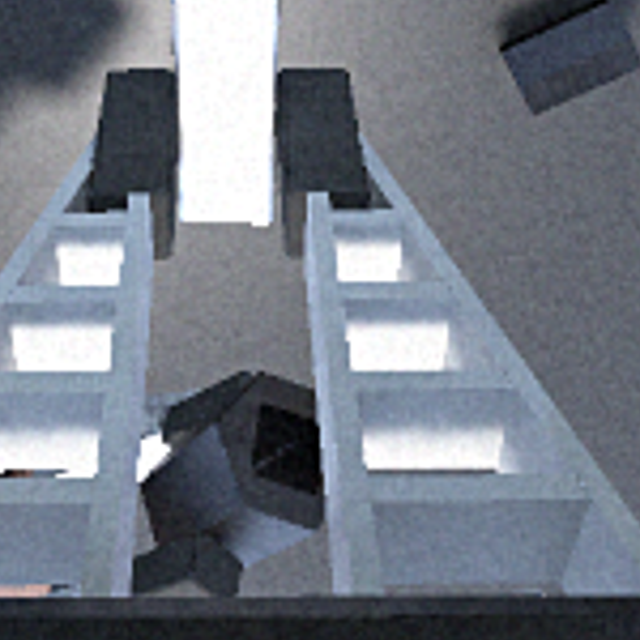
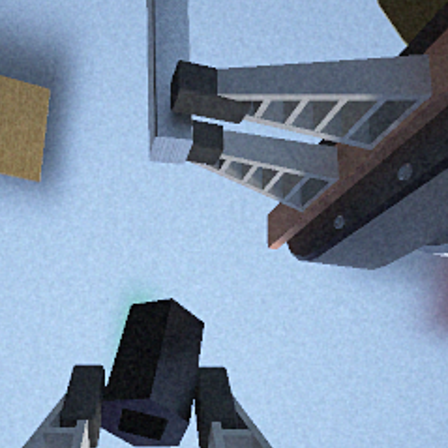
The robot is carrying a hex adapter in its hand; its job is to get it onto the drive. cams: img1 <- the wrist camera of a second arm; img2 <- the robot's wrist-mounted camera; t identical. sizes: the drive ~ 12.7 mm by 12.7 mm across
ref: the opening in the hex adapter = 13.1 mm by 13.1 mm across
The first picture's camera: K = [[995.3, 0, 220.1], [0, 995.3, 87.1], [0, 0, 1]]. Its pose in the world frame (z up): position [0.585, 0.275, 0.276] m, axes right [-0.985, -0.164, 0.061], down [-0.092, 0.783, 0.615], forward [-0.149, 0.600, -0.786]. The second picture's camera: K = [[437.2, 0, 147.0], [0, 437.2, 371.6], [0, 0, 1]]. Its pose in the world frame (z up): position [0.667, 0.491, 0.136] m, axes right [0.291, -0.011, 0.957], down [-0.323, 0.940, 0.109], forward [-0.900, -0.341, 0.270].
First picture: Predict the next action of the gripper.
Swing the hex adapter's tail end 25° to the right and 18° toward the viewer, pivoting on its leading end. Twist it 3° clockwise, as seen from its tail end. Move the hex adapter 10 mm to the left and 1 mm toward the viewer. Then guide it straight on.

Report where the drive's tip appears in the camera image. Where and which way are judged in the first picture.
[228, 192]

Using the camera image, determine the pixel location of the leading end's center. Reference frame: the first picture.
[288, 448]

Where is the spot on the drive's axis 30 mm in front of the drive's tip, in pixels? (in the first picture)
[229, 338]

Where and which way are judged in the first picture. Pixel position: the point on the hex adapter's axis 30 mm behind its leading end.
[219, 493]

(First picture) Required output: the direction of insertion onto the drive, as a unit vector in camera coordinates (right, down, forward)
[-0.01, -0.83, -0.55]

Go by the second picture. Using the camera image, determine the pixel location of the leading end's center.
[163, 327]

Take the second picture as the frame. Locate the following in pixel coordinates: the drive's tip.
[170, 151]

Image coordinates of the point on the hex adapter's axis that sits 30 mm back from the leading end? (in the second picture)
[147, 400]

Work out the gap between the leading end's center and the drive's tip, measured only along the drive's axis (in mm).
58 mm

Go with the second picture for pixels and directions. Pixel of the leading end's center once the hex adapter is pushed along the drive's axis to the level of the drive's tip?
[160, 169]

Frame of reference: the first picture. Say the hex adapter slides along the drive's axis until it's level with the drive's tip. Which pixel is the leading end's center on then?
[300, 188]
